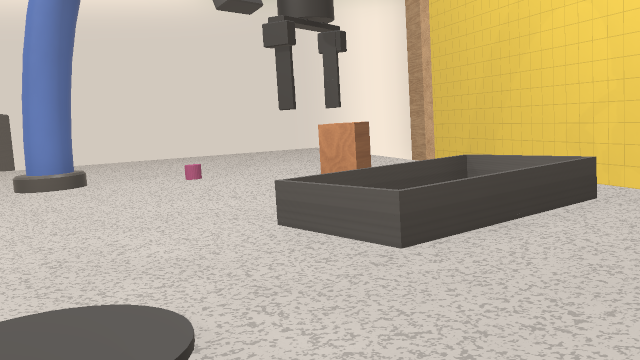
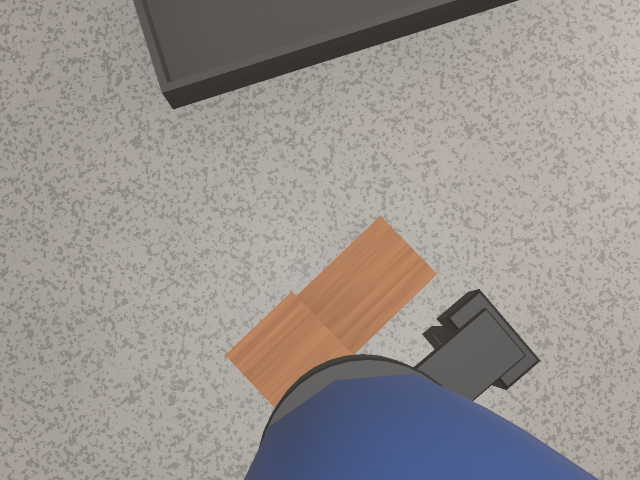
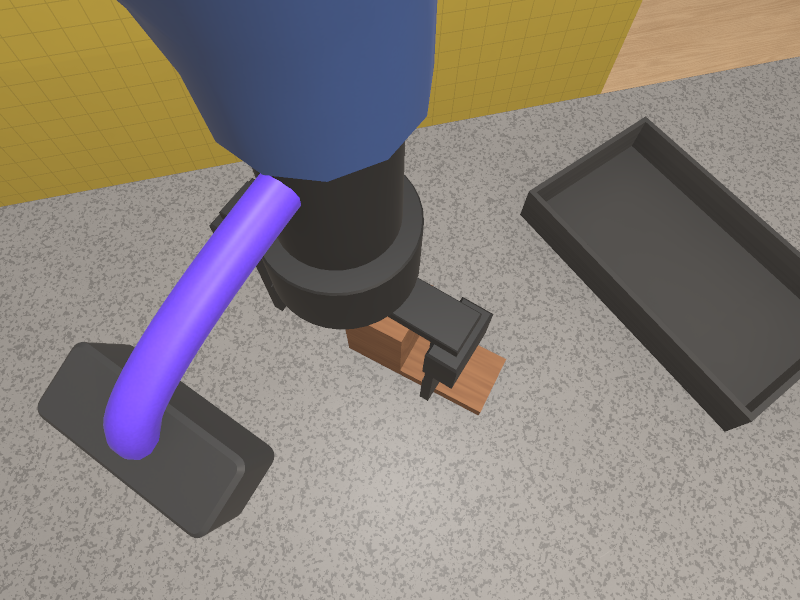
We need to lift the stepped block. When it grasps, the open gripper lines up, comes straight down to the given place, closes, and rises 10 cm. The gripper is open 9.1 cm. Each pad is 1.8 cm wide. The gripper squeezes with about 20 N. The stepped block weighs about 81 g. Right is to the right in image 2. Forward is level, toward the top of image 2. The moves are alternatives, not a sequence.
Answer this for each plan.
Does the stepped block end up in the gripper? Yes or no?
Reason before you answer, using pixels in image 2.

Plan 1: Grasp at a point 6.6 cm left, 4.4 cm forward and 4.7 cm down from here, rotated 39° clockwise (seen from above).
Open fingertips: (116, 318) and (306, 315)
Their height above the table: 3.5 cm
Way in: a finger hits the stepped block at (305, 334).
Answer: No

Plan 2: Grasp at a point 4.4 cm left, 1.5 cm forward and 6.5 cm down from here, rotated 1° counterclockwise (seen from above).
Open fingertips: (189, 437) and (329, 316)
Their height above the table: 1.8 cm
Way in: clear.
The fingers overlap it by 4.8 cm from their tips.
Width at the pads: 4.0 cm
Once gripped, the pads press on it head-on.
Weight: about 81 g
Center of mass: (307, 341), 1.0 cm horizontally from the middle of where it's gripped
The pads can hold that.
Answer: Yes

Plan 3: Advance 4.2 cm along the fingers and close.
Open fingertips: (274, 475) and (423, 348)
Their height above the table: 4.1 cm
Way in: clear.
Between the pads: nothing. They close 0.5 cm to the side of it.
Answer: No

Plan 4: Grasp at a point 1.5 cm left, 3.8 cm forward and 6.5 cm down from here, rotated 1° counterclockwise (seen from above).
Open fingertips: (248, 390) and (385, 269)
Their height above the table: 1.8 cm
Way in: clear.
The fingers overlap it by 4.8 cm from their tips.
Width at the pads: 4.0 cm
Once gripped, the pads press on it head-on.
Weight: about 81 g
Center of mass: (307, 341), 1.0 cm horizontally from the middle of where it's gripped
The pads can hold that.
Answer: Yes

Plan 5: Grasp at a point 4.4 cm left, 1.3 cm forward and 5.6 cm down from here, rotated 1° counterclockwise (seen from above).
Open fingertips: (185, 444) and (328, 320)
Their height above the table: 2.6 cm
Way in: clear.
The fingers overlap it by 3.9 cm from their tips.
Width at the pads: 4.0 cm
Once gripped, the pads press on it head-on.
Weight: about 81 g
Center of mass: (307, 341), 1.0 cm horizontally from the middle of where it's gripped
The pads can hold that.
Answer: Yes

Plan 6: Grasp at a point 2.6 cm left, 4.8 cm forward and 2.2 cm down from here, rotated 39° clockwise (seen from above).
Open fingertips: (190, 308) and (393, 304)
Their height above the table: 6.1 cm
Way in: clear.
The fingers overlap it by 0.5 cm from their tips.
They meet a corner or a slope.
That's too steep for friction to hold.
Answer: No
